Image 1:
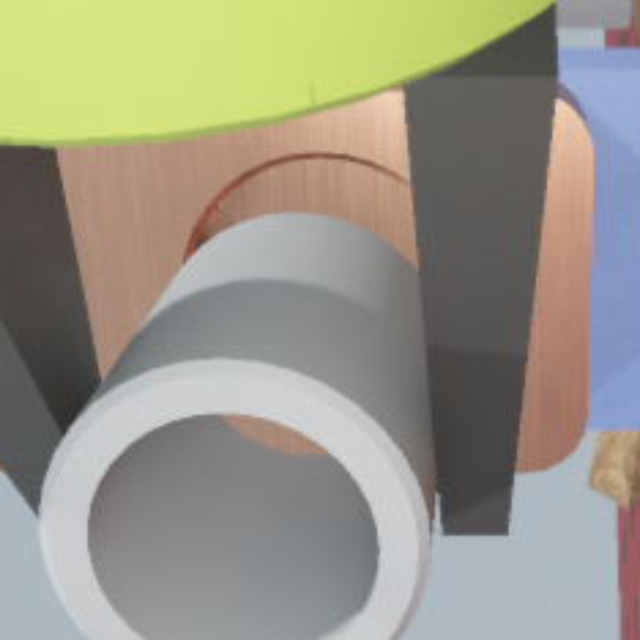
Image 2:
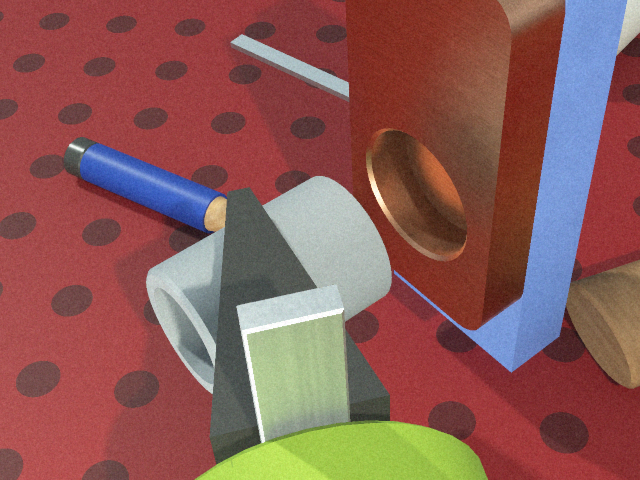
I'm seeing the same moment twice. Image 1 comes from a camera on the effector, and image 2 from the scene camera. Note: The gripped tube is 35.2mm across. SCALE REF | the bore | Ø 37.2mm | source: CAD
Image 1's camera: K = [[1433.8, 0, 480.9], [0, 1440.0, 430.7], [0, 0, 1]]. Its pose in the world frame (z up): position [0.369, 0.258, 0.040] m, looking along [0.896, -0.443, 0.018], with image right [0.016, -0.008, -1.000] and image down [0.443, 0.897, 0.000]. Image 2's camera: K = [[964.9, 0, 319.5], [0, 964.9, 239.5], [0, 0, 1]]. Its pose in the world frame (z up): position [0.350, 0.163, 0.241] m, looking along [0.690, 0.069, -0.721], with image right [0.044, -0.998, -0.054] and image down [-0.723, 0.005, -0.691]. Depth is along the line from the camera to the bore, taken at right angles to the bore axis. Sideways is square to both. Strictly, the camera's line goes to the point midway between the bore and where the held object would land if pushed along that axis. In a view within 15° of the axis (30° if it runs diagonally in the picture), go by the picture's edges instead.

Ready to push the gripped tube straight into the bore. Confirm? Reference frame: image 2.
Yes. It's lined up and straight, so push it straight in.
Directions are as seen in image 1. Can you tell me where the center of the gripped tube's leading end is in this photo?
x=303, y=355
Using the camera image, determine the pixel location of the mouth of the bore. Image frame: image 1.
x=325, y=297
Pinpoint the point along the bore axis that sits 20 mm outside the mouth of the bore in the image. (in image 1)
x=306, y=347
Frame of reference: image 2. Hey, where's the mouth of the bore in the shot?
x=414, y=196
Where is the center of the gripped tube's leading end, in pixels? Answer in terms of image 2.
x=346, y=237
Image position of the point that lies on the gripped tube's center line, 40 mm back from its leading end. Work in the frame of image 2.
x=215, y=317
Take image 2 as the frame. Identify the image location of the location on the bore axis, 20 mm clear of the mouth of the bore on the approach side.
x=356, y=232
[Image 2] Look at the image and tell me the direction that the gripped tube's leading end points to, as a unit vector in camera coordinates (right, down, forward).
[0.79, -0.47, 0.39]
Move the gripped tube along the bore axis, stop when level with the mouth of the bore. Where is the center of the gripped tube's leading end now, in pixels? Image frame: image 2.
x=414, y=196
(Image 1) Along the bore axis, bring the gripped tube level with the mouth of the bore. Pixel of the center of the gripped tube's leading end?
x=325, y=297
